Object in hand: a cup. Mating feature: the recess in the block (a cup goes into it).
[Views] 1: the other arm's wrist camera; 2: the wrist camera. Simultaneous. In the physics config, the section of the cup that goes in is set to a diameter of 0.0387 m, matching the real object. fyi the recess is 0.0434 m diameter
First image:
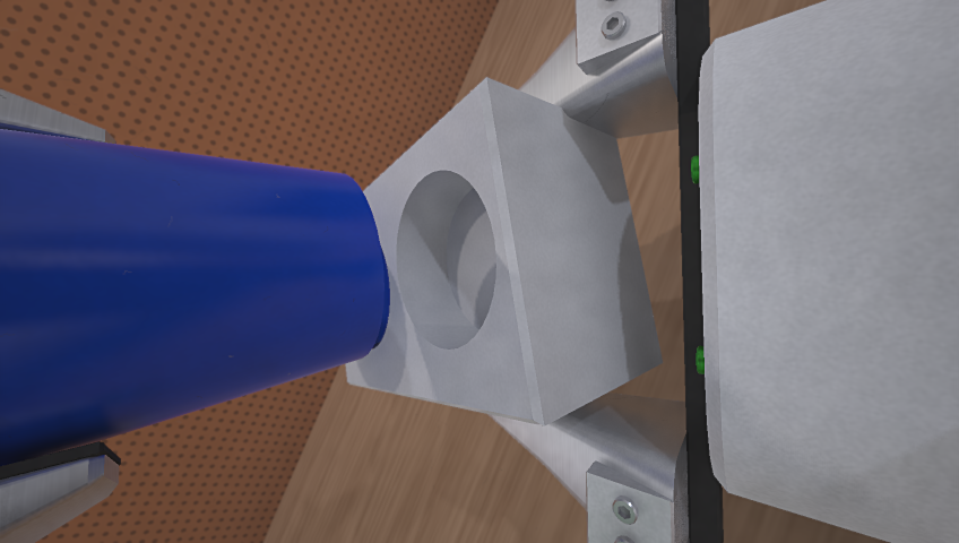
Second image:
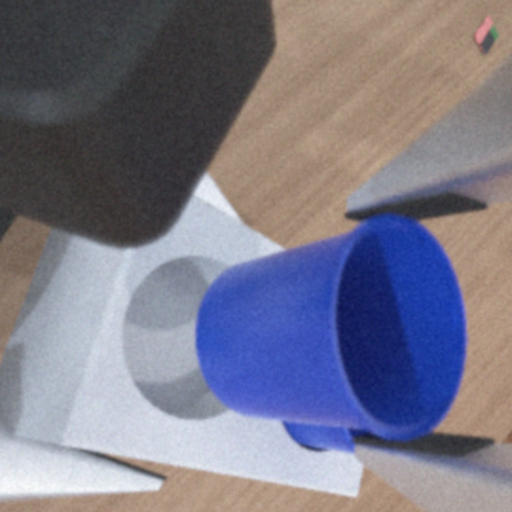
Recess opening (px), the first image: (436, 260)
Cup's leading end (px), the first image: (341, 267)
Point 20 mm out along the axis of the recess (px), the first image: (355, 263)
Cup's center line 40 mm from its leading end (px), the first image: (38, 294)
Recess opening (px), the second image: (201, 337)
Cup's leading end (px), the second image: (263, 339)
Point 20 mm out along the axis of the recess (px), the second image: (250, 336)
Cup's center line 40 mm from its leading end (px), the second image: (393, 327)
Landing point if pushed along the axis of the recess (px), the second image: (209, 339)
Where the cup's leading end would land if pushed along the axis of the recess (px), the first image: (431, 263)
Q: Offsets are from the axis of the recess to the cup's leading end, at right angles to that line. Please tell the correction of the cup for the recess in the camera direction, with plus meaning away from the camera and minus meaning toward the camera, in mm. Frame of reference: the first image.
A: -2.4 mm
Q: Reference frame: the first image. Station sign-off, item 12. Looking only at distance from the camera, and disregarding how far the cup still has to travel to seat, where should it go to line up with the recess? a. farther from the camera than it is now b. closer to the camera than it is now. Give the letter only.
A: b
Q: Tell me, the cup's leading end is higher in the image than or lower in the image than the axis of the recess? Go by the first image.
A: Lower
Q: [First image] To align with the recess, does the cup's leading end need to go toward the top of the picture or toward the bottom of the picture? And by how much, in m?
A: Up, 0.0007 m
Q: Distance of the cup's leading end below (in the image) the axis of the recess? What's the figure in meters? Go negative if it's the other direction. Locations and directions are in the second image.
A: 0.0006
